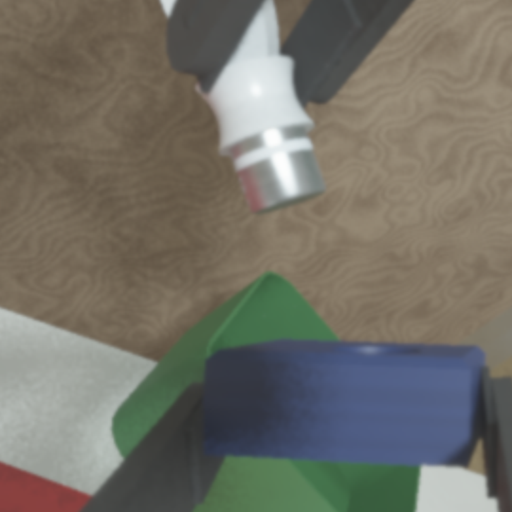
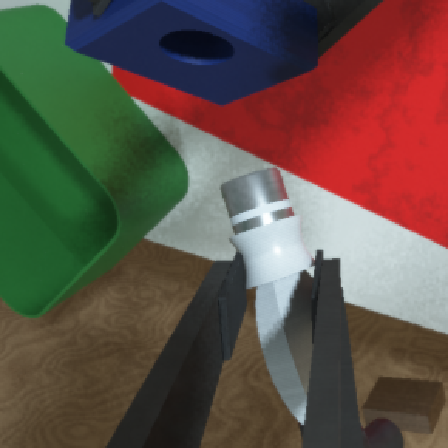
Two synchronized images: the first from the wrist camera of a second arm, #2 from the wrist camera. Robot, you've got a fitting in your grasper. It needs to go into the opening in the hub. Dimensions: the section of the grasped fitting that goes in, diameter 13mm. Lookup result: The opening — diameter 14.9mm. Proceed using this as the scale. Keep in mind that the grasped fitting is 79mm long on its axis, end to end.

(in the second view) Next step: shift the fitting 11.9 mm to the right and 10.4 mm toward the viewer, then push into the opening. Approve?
Not yet. That move goes the wrong way. Swing the fitting's rear end 20° to the left and 8° toward the viewer, pivoting on its tip. Shift the fitting 11.9 mm to the left and 10.4 mm toward the viewer. Then push it straight in.
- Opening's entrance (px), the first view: (376, 349)
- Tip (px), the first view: (289, 202)
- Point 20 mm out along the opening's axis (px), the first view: (380, 228)
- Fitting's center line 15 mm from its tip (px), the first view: (259, 117)
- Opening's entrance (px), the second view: (197, 48)
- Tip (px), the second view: (249, 177)
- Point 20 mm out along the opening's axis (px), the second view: (191, 140)
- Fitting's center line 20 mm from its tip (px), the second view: (278, 266)
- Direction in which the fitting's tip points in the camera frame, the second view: [-0.32, -0.94, 0.07]
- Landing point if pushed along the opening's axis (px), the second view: (253, 75)
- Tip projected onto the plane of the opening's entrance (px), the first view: (284, 346)

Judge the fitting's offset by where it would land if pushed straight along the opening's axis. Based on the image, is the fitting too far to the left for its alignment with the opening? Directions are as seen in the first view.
Yes

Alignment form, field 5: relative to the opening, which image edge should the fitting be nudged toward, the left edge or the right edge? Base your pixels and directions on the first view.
Right edge
